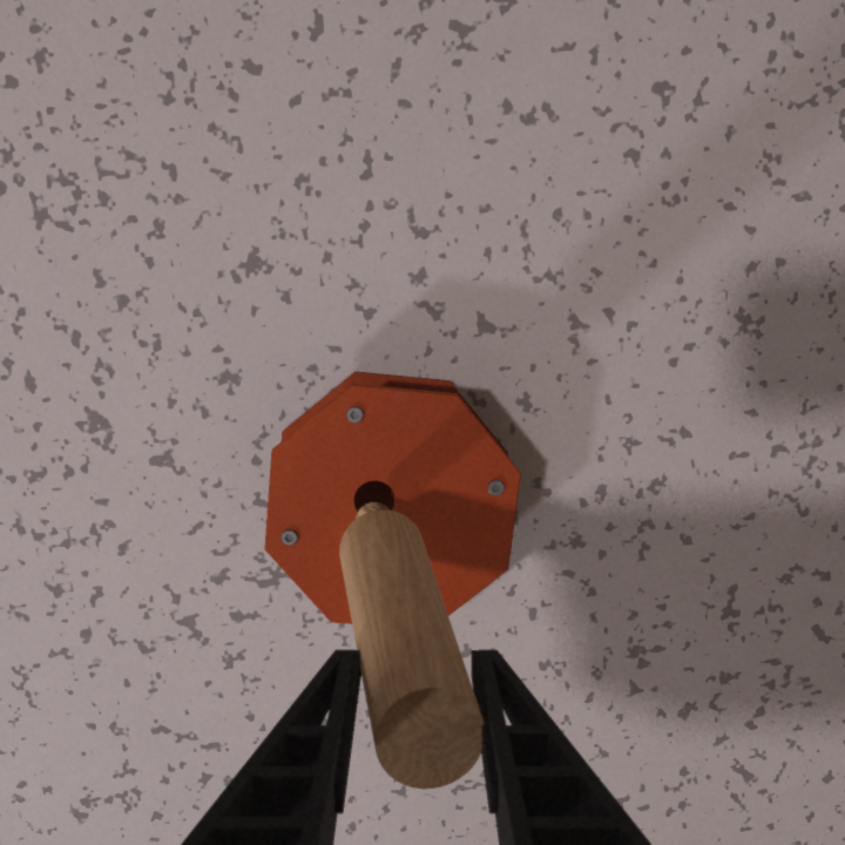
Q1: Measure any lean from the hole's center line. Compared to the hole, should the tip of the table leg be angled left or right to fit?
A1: Right.
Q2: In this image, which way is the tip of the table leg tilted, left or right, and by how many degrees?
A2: Left, 5 degrees
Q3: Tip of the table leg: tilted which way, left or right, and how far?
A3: 5° to the left
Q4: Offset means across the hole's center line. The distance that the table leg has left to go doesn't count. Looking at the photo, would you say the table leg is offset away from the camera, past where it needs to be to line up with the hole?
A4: Yes
